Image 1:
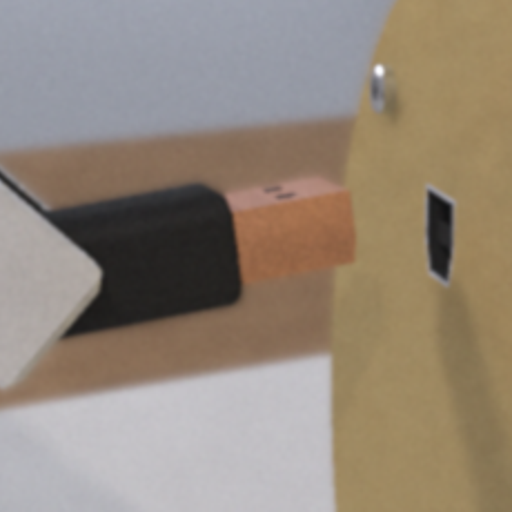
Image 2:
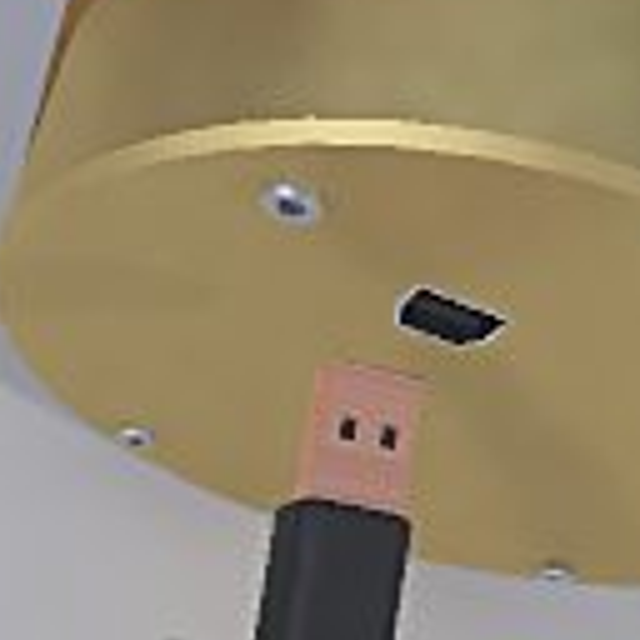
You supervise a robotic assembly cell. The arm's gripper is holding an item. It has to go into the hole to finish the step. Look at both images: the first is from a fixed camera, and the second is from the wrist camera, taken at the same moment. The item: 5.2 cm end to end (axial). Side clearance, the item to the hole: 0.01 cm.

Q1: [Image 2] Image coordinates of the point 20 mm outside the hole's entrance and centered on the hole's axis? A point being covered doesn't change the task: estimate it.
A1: (402, 530)

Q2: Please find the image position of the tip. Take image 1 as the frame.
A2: (340, 219)

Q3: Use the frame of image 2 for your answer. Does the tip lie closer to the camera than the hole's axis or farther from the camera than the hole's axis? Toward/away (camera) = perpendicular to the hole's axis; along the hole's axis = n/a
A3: closer

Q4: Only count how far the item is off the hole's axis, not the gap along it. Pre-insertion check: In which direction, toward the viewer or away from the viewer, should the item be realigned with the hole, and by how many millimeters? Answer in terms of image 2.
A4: Away from the viewer, 2.2 mm

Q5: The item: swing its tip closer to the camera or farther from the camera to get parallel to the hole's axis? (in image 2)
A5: farther

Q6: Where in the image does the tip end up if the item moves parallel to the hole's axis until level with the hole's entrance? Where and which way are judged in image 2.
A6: (382, 294)

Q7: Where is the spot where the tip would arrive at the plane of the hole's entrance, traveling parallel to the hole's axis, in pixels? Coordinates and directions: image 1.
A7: (420, 219)

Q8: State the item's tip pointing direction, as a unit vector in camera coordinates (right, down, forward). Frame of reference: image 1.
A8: [0.97, -0.16, 0.17]

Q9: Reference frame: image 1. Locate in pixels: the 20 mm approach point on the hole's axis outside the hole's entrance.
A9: (229, 236)

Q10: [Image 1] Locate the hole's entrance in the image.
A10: (439, 236)

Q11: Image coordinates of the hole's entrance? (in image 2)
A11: (446, 319)

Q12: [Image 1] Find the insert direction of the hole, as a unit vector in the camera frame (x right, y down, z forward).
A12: [1.00, 0.01, 0.07]

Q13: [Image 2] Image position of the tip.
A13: (364, 373)

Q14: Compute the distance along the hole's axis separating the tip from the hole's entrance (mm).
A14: 7.8 mm

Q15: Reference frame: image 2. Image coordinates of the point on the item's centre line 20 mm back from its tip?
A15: (328, 607)

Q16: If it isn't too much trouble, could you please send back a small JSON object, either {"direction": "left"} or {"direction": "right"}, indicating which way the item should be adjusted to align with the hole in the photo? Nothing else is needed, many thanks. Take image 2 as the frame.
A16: {"direction": "right"}

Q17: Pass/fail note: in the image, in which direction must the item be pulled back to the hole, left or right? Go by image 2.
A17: Right

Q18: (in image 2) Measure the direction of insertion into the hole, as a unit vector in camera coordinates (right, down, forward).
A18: [0.23, -0.95, 0.20]

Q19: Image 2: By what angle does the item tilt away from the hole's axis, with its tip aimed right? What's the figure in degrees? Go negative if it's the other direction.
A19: -3.5

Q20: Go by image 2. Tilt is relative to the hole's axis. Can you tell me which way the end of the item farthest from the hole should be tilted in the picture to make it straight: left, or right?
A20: Left
